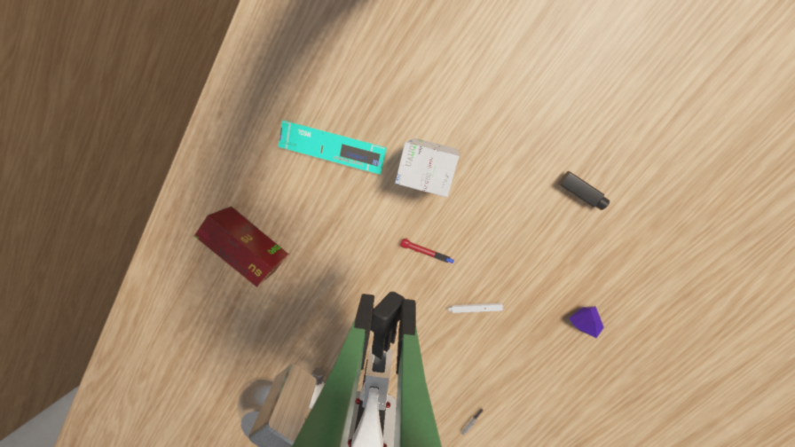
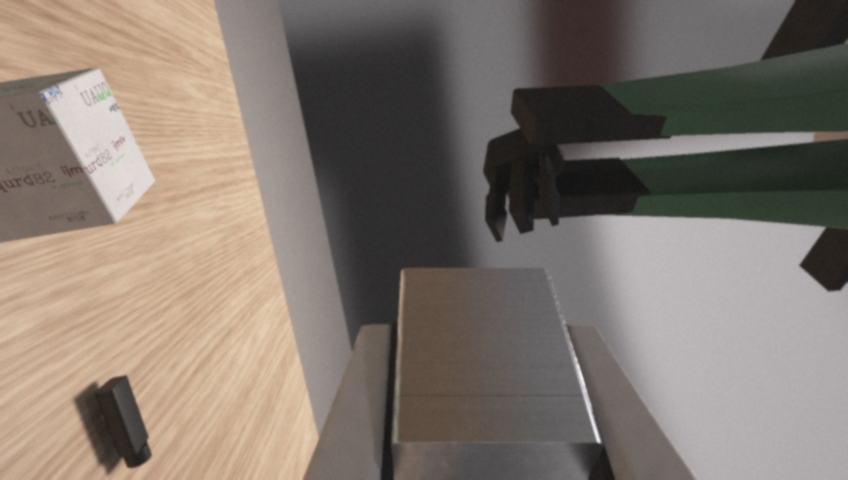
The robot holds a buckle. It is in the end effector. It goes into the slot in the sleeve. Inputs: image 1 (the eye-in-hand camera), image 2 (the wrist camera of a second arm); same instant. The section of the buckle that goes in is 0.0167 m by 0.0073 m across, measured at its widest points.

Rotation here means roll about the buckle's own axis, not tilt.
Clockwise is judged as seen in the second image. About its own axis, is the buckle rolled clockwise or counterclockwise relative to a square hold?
counterclockwise

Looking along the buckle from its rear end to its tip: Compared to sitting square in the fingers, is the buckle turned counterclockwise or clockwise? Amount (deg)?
clockwise, 29 degrees

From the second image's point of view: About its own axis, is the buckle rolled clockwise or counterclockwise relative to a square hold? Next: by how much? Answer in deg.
counterclockwise, 29 degrees

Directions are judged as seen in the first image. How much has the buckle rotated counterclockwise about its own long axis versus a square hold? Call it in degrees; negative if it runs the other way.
-29
